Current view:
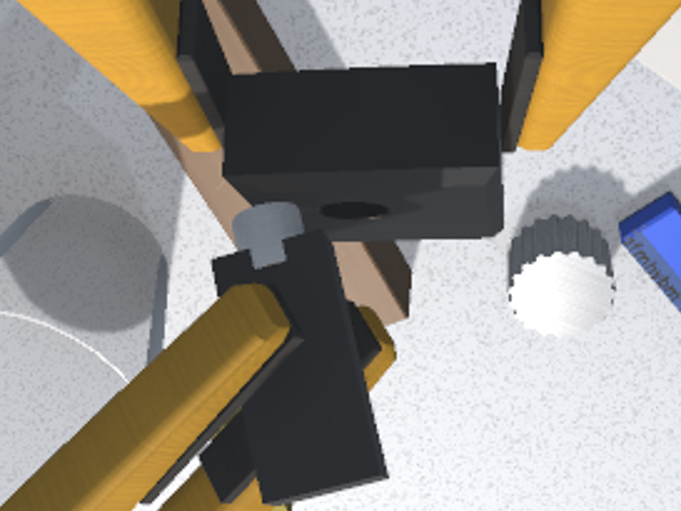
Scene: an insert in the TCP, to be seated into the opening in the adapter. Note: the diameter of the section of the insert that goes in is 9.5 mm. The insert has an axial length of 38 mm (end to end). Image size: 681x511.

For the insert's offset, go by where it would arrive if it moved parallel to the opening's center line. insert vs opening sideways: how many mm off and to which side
12 mm, left
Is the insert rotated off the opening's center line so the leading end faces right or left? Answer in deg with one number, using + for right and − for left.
-13.2
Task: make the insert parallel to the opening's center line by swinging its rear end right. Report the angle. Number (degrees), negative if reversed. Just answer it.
-13.2
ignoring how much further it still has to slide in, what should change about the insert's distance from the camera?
make it farther
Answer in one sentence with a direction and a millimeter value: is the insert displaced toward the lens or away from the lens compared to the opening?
It is displaced 2 mm toward the lens.
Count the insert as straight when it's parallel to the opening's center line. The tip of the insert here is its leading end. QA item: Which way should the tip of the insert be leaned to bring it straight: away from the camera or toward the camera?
The tip should be leaned 5.7° toward the camera.
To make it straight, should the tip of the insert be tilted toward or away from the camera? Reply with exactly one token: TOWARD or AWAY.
TOWARD
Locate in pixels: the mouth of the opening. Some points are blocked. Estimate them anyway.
(354, 211)
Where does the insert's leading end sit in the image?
(264, 215)
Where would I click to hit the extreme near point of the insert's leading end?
(262, 203)
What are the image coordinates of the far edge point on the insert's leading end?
(266, 225)
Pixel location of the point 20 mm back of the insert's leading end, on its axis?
(295, 355)
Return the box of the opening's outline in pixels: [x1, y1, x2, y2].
[318, 202, 390, 219]
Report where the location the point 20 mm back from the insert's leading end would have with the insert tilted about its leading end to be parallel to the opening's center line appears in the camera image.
(261, 361)
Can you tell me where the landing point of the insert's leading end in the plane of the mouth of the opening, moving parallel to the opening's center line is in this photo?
(265, 206)
